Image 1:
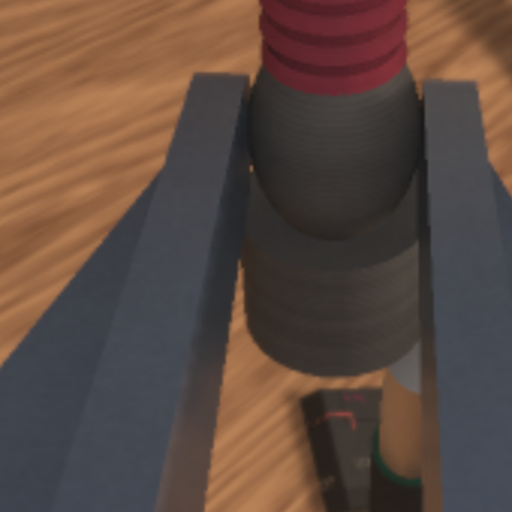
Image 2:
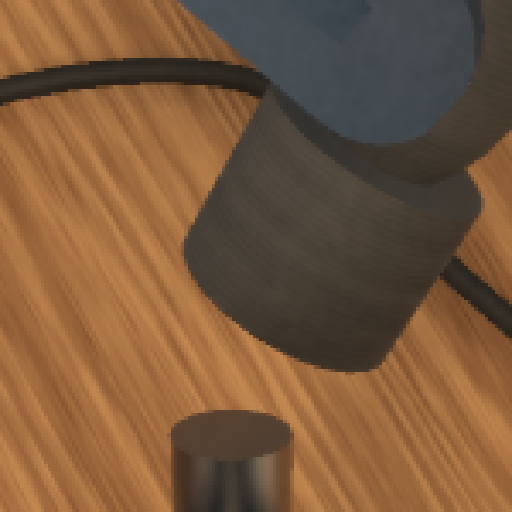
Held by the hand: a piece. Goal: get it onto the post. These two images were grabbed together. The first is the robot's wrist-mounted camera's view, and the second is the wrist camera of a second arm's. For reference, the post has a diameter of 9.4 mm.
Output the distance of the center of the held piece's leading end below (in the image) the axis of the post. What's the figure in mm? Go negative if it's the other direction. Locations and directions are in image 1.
-2.3

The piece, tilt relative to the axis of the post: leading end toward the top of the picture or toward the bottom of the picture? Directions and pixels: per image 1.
down

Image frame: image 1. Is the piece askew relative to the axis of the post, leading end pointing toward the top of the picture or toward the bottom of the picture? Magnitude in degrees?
29° down

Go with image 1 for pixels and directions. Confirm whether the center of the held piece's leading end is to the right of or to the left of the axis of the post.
left

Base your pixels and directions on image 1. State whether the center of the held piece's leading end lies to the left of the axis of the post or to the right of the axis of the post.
left
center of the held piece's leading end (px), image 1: [336, 311]
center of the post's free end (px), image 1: [430, 350]
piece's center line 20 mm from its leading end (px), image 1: [334, 157]
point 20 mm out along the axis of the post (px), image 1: [439, 299]
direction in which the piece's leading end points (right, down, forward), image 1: [0.00, 0.74, 0.67]
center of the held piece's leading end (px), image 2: [284, 300]
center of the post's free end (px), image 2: [231, 434]
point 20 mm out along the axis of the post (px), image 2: [227, 172]
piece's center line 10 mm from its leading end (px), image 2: [348, 194]
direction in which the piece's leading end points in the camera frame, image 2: [-0.48, 0.69, 0.54]
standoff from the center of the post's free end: 7.3 mm
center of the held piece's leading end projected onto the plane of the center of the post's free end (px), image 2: [284, 387]
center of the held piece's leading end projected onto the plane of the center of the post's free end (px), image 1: [337, 329]
